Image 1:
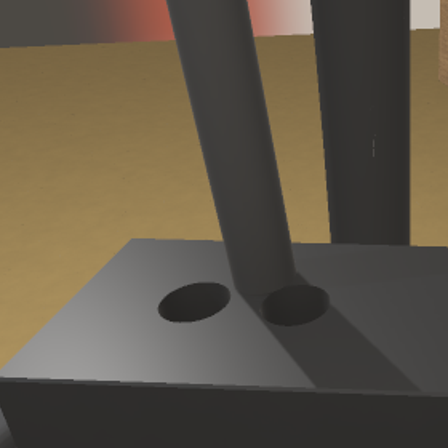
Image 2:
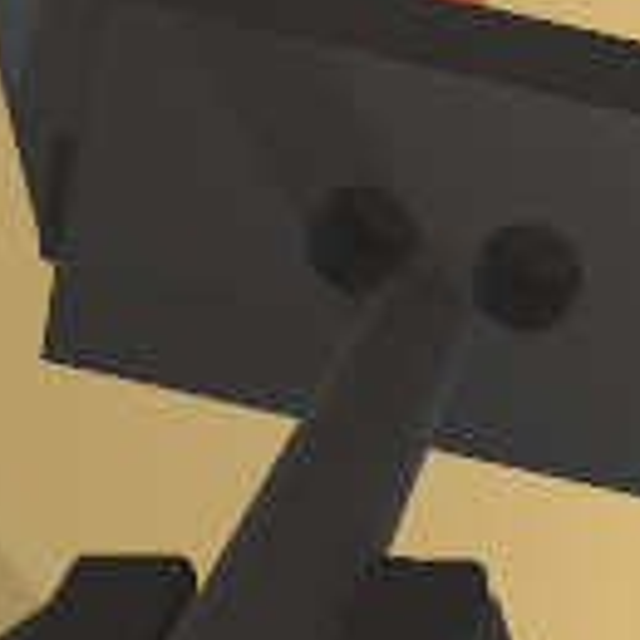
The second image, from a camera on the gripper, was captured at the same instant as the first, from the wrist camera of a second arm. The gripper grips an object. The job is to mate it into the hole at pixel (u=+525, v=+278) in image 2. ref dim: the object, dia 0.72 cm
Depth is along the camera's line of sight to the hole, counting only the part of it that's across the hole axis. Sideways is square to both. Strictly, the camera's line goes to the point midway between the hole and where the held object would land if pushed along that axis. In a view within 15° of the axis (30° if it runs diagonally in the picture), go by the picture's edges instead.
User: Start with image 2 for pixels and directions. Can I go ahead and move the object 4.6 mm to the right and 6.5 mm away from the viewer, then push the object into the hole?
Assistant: No. That move goes the wrong way. Swing the object's rear end 2.5° to the left, pivoting on its tip. Move the object 4.6 mm to the right and 6.5 mm toward the viewer. Then push it straight in.
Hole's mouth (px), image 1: (195, 301)
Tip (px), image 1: (265, 276)
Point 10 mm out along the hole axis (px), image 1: (178, 222)
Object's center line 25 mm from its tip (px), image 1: (221, 65)
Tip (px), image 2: (417, 325)
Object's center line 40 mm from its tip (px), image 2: (298, 573)
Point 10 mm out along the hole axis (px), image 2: (504, 320)
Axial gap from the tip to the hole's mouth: 0.3 mm
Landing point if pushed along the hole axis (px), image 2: (418, 323)
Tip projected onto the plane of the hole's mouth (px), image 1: (265, 278)

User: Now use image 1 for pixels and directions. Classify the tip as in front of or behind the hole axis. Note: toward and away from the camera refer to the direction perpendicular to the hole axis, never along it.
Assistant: Behind

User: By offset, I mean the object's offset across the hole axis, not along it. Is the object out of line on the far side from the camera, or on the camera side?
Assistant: On the far side from the camera, 1.6 mm.
